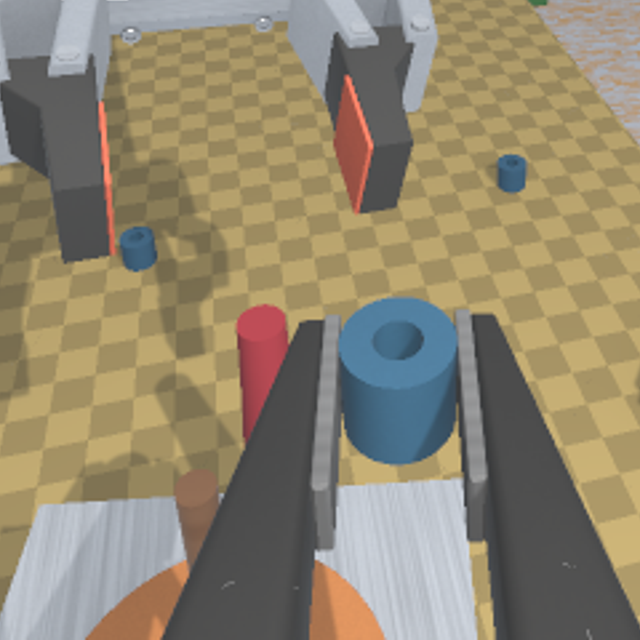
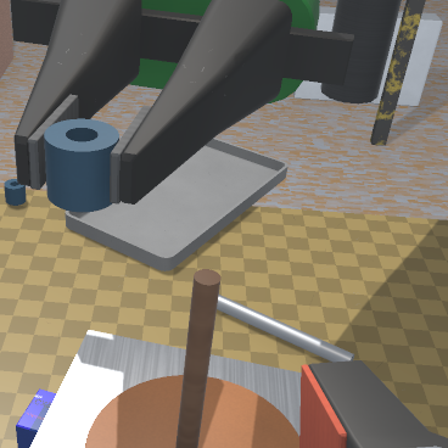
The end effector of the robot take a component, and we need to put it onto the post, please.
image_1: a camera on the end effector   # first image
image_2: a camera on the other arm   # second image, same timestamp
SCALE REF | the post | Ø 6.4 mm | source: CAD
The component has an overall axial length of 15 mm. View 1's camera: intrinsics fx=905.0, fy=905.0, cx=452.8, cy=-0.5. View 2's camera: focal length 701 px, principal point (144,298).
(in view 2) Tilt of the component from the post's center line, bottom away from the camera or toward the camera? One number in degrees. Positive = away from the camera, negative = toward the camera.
0
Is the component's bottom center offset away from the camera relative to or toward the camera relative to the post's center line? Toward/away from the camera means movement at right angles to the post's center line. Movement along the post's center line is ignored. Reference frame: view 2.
away
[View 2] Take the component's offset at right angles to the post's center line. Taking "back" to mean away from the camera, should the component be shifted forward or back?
forward
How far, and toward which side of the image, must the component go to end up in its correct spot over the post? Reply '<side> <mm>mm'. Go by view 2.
right 30mm
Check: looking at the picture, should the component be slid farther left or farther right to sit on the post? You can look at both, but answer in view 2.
Farther right
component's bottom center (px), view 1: (399,415)
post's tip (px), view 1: (195,487)
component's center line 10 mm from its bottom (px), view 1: (398,365)
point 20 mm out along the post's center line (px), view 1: (179,393)
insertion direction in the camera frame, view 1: [-0.01, 0.90, 0.44]
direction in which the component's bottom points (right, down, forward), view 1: [-0.01, 0.90, 0.44]
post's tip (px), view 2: (207,277)
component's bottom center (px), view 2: (82,194)
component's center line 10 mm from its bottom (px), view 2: (82,155)
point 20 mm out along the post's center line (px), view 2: (216,202)
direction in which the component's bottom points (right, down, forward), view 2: [-0.04, 0.78, 0.62]
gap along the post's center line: 15 mm
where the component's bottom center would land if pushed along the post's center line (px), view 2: (83,249)
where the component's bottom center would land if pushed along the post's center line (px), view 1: (401,486)
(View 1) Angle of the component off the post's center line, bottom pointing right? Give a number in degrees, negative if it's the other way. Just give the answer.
0
